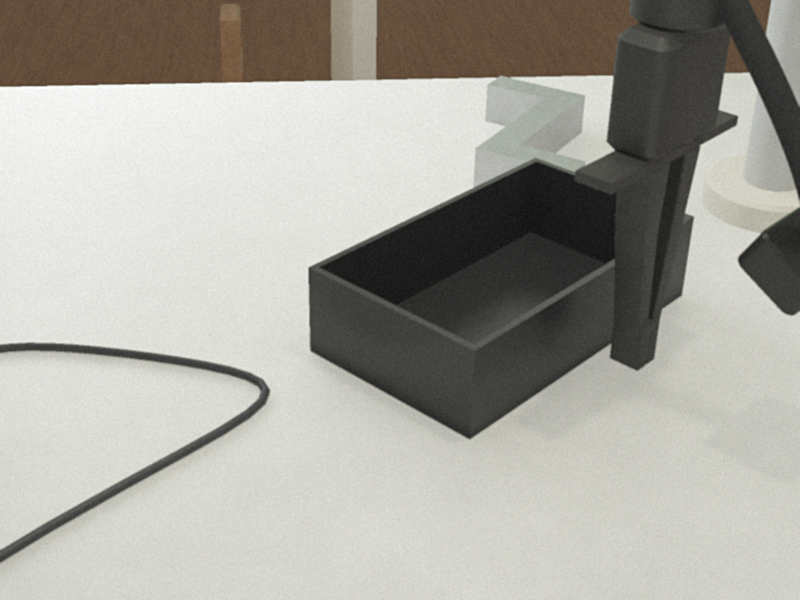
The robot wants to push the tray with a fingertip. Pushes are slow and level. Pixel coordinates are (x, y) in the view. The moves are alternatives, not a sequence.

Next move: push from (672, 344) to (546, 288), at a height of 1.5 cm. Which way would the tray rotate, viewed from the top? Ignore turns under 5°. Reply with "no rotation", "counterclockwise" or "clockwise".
counterclockwise

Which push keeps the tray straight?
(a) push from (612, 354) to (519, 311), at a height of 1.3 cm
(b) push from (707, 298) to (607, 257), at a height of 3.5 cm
(a)

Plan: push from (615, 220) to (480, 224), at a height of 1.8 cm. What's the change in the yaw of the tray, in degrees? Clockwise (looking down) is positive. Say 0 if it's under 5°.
-25

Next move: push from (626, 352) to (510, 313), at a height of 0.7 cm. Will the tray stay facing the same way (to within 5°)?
Yes.

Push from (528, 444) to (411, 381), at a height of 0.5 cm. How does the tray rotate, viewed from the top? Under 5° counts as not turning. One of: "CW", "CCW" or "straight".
CW

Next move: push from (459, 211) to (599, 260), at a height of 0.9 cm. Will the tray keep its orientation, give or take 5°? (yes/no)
no

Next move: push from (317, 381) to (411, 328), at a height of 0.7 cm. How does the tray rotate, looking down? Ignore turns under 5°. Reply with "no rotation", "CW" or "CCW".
CW

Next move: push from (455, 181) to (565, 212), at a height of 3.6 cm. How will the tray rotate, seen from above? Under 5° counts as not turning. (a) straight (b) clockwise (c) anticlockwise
b

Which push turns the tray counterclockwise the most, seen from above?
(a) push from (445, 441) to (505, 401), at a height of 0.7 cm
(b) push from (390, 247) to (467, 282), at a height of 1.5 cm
(a)
